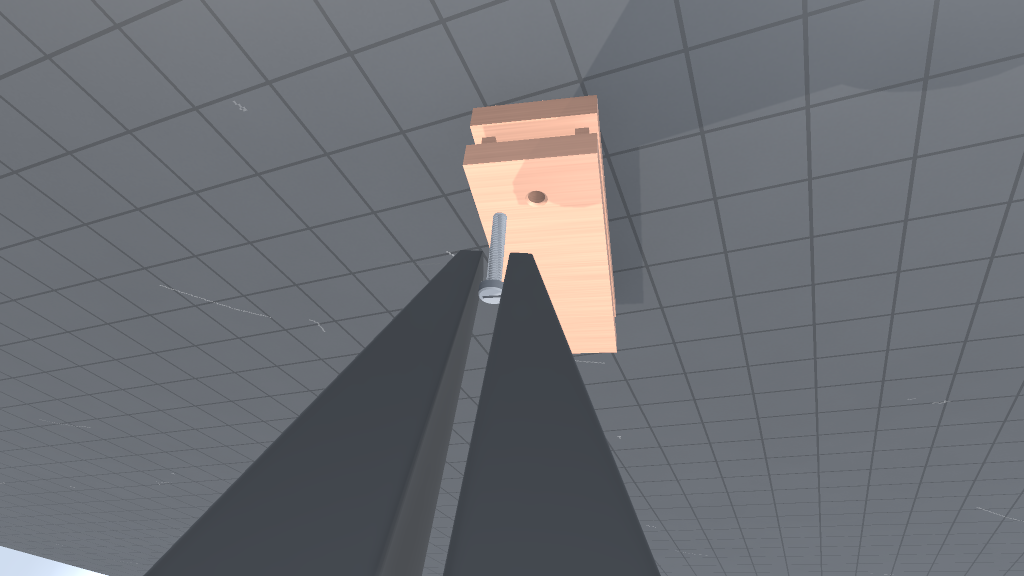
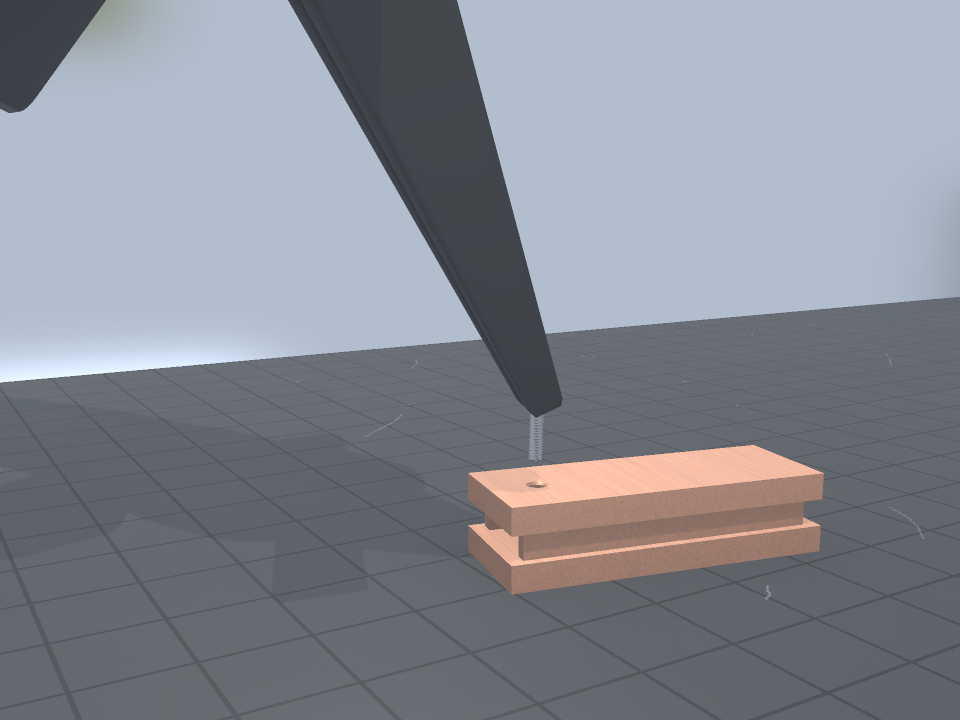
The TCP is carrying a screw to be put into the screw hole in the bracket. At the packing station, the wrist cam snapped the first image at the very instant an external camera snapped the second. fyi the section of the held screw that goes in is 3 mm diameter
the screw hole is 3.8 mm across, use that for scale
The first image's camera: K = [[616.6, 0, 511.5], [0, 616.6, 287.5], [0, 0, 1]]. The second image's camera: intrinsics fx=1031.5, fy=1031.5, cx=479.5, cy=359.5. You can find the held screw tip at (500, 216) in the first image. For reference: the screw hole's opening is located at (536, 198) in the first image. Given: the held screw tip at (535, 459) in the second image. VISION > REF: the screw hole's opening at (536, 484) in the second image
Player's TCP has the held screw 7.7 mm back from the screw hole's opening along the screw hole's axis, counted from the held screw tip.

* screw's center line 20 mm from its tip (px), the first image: (492, 296)
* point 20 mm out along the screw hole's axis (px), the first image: (530, 271)
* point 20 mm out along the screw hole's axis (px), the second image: (537, 396)
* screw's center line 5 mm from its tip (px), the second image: (536, 436)
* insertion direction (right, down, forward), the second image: [0.00, 0.99, 0.17]
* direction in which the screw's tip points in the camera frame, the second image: [-0.03, 0.99, 0.15]
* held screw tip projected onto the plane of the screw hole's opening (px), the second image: (534, 494)
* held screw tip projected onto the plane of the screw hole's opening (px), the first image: (503, 190)
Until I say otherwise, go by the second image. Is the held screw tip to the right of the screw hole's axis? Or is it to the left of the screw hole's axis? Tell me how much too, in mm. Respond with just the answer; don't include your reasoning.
left, 0.5 mm
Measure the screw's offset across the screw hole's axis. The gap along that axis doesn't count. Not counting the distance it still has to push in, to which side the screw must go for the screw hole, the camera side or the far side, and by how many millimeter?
To the far side, 7.5 mm.
